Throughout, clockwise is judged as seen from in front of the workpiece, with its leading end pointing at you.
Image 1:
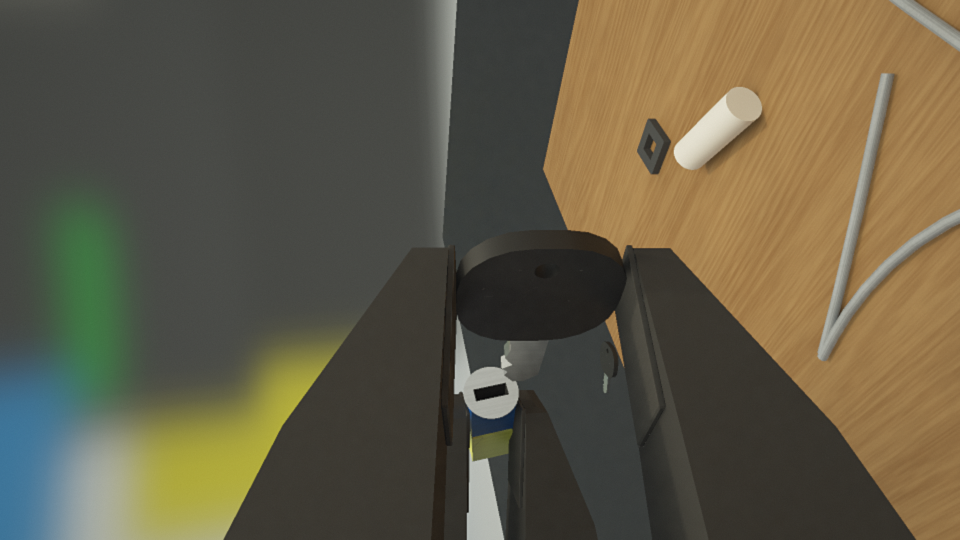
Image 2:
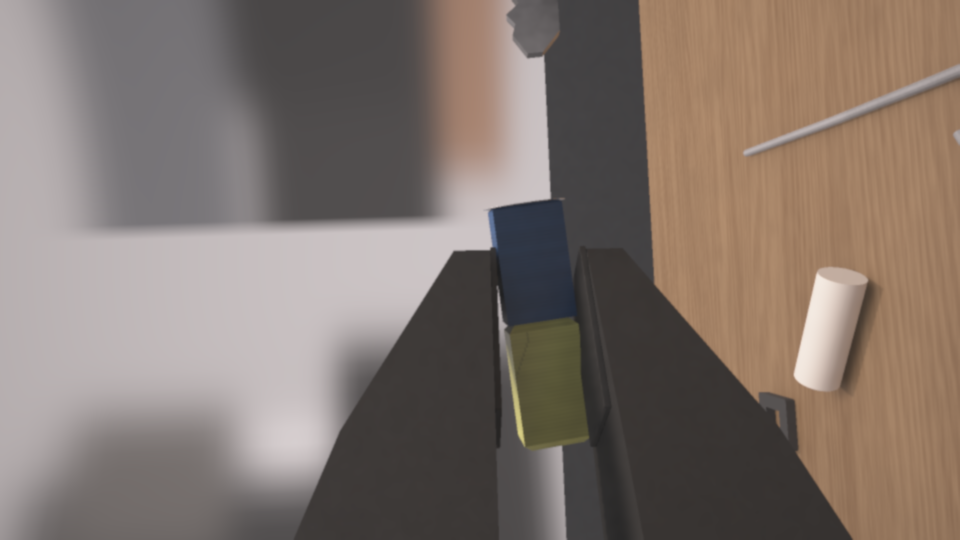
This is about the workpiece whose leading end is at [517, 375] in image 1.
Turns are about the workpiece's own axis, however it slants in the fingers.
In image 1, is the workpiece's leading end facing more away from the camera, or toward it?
away
